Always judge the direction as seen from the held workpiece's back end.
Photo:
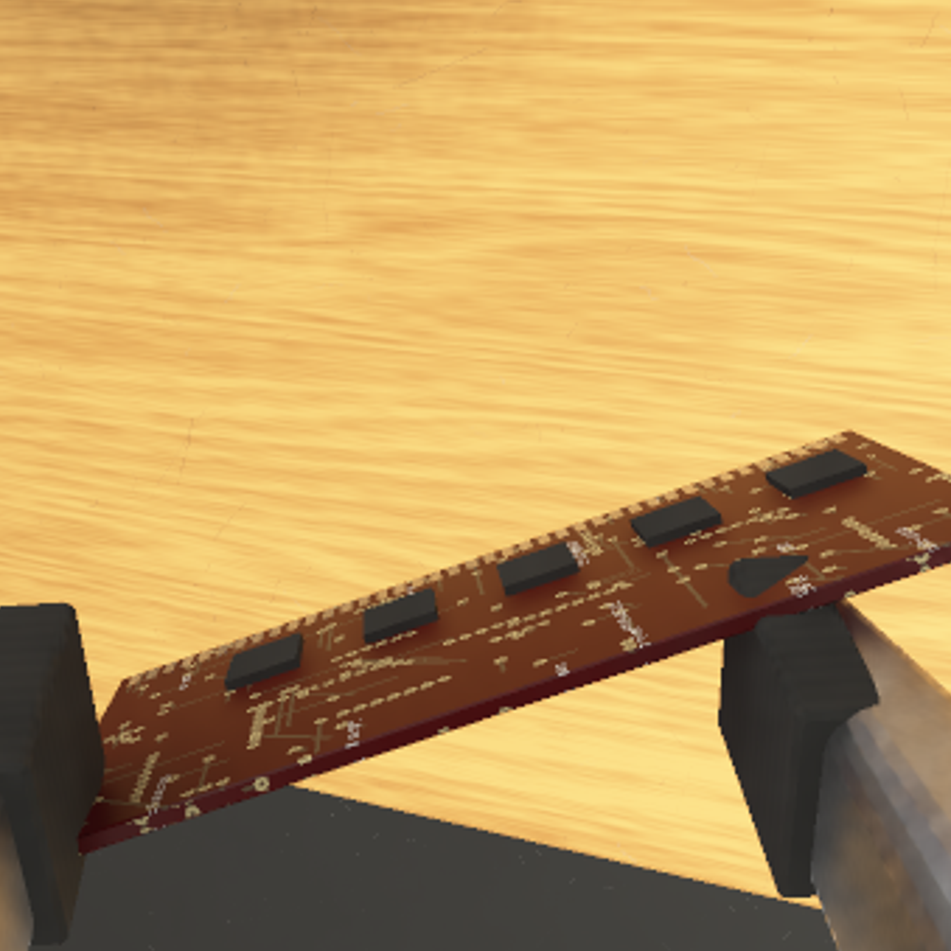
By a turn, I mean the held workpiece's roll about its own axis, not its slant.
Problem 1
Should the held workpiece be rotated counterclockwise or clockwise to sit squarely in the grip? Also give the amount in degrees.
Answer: 15.7° clockwise
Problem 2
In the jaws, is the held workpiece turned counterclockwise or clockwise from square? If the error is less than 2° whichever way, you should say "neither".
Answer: Counterclockwise
